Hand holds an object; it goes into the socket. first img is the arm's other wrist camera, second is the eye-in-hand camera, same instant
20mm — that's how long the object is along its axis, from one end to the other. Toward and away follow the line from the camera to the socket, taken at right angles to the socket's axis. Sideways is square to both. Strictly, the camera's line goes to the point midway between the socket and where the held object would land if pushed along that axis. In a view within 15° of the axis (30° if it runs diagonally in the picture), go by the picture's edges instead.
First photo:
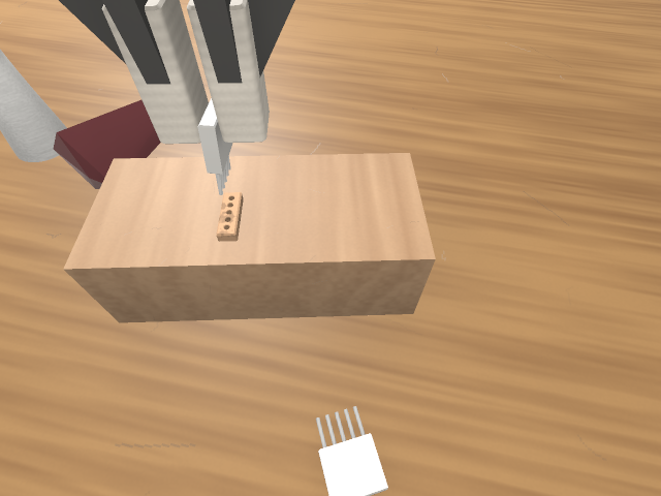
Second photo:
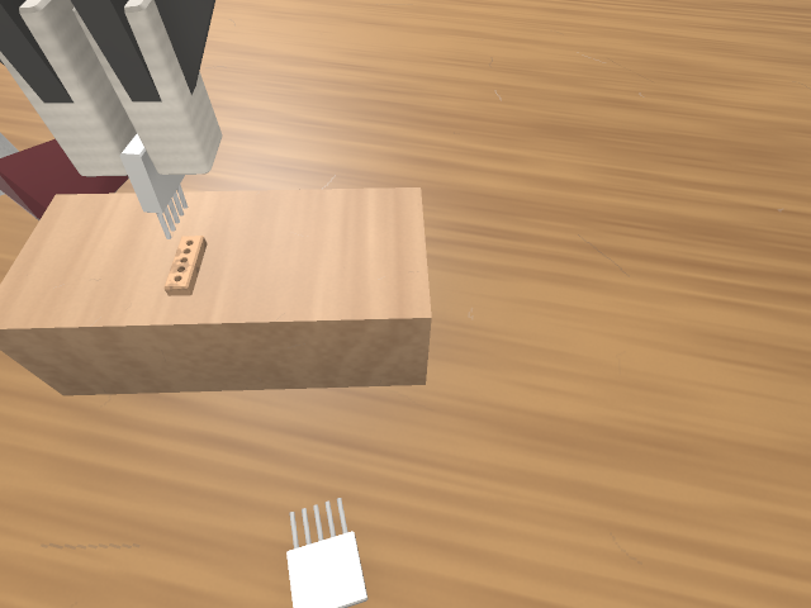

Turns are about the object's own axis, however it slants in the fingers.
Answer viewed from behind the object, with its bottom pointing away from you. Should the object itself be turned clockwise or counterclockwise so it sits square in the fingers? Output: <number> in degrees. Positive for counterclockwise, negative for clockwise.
3
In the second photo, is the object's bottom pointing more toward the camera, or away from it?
away
